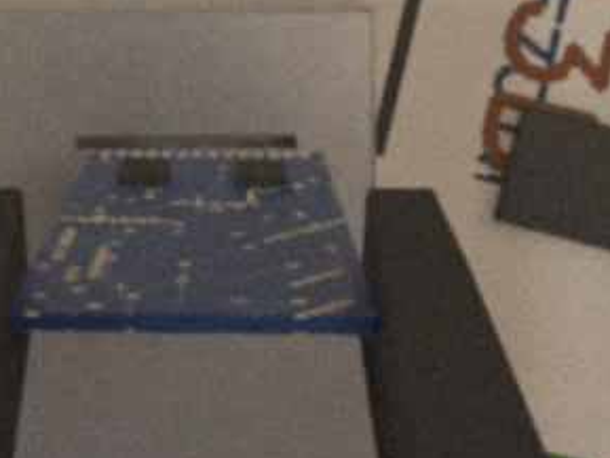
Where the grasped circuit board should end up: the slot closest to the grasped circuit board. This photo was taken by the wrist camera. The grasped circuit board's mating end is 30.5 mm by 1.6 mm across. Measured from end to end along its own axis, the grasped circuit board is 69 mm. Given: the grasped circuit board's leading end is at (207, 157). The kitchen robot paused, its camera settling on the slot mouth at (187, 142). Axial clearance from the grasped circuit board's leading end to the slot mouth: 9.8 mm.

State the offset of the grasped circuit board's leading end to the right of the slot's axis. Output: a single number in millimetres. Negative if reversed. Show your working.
Leading end at (207, 157), slot at (187, 142)
Gap along the axis ≈ 9.8 mm
Pushed straight in, it lands at (203, 143)
Its miss has a component of 16.9 px to the right
Scale that way ≈ 7.13 px/mm
Offset = 16.9 / 7.13 = 2.4 mm
Final answer: 2.4
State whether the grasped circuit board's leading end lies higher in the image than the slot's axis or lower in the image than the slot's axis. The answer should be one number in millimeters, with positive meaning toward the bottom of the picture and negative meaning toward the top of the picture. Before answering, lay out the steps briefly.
Leading end at (207, 157), slot at (187, 142)
Gap along the axis ≈ 9.8 mm
Pushed straight in, it lands at (203, 143)
Its miss has a component of 0.7 px toward the bottom of the picture
Scale that way ≈ 7.18 px/mm
Offset = 0.7 / 7.18 = 0.1 mm
Final answer: 0.1
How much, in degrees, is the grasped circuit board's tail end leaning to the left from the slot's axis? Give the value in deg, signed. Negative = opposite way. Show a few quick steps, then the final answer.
Leading end at (207, 157)
50 mm back along its center line: (197, 260)
If it were straight, that would be at (233, 262)
The difference has a component of 35.8 px to the left
At about 10.41 px/mm, that's 35.8 / 10.41 = 3.4 mm
Its tail end leans asin(3.4 / 50) = 4° that way, so its leading end points to the right
Final answer: 4
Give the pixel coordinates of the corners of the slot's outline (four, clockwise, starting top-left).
(76, 136), (296, 135), (296, 148), (76, 150)
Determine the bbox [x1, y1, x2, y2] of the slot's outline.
[76, 135, 296, 150]
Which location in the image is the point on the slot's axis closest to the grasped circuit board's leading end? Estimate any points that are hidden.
(189, 156)
